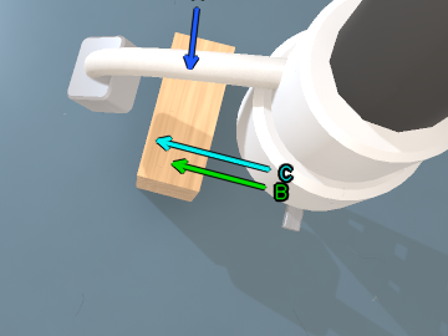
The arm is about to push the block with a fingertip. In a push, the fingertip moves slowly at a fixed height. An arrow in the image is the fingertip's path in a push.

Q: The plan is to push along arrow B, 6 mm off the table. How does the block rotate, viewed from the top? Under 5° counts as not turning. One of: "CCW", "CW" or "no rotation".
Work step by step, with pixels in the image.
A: The push goes from (263, 187) to (174, 163).
In the image, it goes mostly left.
The center of mass is at (183, 120). Projected to the push's height, it's at (181, 127).
The push's line passes below the center of mass.
Pushing left, below the center of mass, turns it clockwise.
Answer: CW
